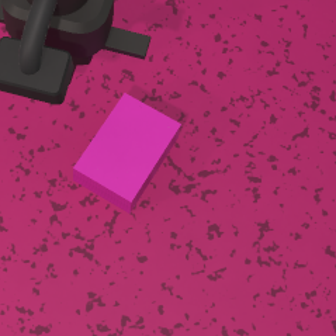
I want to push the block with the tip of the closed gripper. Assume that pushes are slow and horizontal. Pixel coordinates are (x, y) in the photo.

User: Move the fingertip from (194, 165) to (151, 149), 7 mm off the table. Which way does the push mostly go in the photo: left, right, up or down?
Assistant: left

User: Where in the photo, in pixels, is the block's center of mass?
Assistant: (127, 152)

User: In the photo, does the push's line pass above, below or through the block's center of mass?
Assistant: Above it

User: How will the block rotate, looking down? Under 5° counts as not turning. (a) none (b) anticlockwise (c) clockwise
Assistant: b
